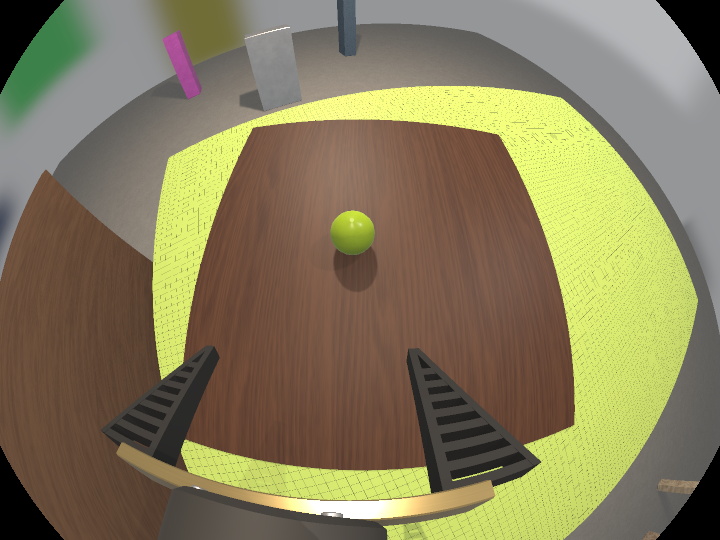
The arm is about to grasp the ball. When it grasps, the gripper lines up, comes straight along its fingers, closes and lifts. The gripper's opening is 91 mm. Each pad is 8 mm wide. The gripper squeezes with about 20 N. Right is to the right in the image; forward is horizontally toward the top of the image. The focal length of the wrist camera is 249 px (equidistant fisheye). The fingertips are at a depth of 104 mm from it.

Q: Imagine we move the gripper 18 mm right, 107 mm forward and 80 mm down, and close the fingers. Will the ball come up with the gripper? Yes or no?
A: No
